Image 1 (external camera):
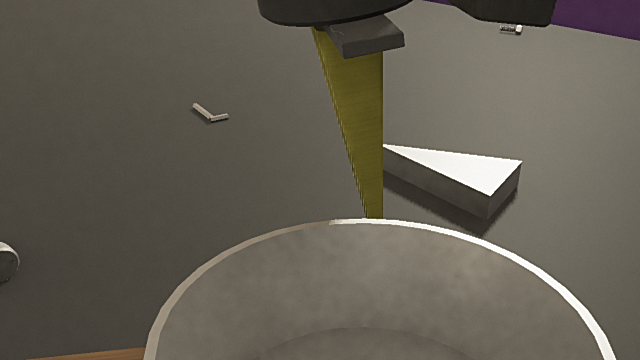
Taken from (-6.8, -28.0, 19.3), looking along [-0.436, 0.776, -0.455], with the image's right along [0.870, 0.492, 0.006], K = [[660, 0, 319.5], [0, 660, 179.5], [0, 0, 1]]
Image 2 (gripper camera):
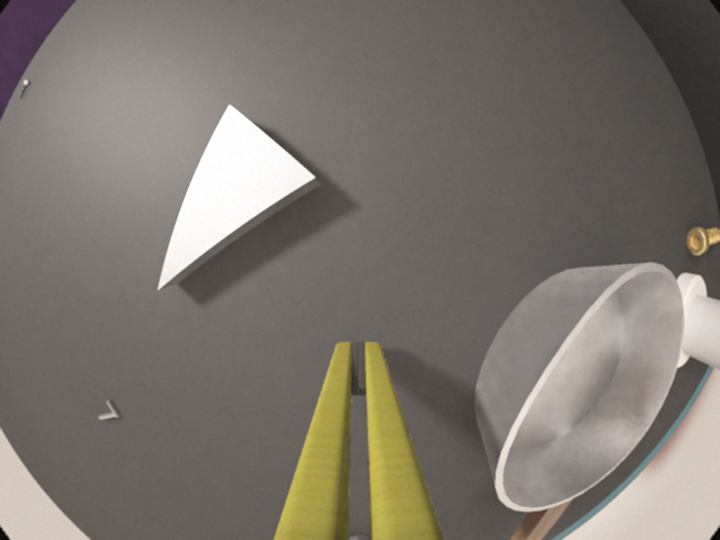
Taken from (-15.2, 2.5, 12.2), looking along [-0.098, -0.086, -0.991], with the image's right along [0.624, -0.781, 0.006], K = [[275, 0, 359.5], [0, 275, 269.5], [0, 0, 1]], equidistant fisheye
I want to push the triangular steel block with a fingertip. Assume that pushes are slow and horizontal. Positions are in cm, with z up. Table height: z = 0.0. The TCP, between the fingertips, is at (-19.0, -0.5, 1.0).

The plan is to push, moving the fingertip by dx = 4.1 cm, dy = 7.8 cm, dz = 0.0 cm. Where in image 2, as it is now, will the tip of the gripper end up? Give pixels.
(275, 159)

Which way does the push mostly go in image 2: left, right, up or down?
up

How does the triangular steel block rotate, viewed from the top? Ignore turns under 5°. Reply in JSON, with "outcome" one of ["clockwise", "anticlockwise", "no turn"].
{"outcome": "anticlockwise"}
